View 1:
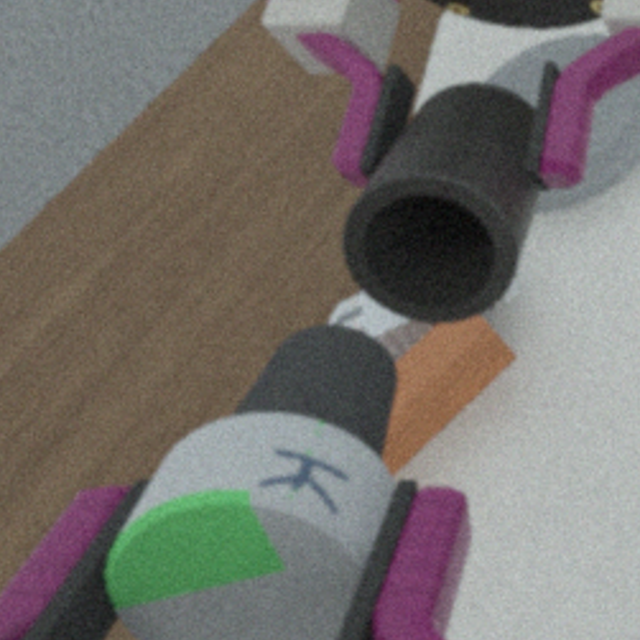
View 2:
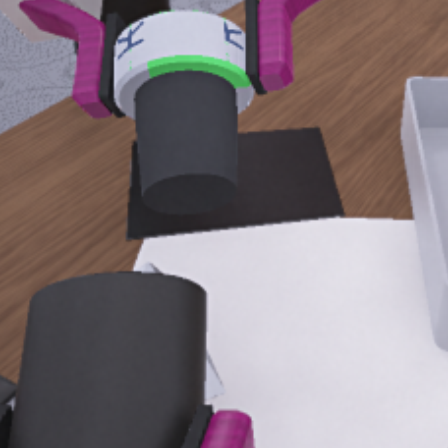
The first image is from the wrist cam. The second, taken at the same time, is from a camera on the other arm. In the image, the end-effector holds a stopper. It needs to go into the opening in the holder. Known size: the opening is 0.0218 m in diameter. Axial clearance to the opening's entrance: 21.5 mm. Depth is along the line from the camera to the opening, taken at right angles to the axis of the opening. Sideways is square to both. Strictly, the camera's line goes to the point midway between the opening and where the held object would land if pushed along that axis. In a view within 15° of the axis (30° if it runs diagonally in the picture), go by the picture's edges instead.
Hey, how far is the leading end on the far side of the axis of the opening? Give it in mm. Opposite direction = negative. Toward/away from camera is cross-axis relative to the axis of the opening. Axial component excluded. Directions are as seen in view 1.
11

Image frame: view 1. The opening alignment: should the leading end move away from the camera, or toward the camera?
toward

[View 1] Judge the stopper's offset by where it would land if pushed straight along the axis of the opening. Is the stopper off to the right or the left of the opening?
It's off to the left.

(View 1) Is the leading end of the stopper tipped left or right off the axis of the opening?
left

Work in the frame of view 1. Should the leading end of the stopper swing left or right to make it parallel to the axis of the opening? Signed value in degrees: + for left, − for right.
-4
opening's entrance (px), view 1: (429, 252)
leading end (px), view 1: (334, 375)
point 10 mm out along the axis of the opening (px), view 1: (412, 287)
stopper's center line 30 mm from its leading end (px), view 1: (263, 545)
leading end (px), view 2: (190, 195)
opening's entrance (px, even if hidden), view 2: (122, 298)
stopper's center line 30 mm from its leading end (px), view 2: (185, 73)
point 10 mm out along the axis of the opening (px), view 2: (126, 244)
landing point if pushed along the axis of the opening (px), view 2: (186, 301)
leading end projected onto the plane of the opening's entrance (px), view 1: (380, 290)

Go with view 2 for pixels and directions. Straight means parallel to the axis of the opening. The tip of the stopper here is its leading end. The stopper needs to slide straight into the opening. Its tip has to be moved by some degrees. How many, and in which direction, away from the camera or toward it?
2 degrees, away from the camera.

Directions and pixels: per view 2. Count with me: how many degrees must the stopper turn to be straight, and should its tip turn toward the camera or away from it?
2 degrees, away from the camera.

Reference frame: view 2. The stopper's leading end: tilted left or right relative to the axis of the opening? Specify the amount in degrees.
right, 4 degrees
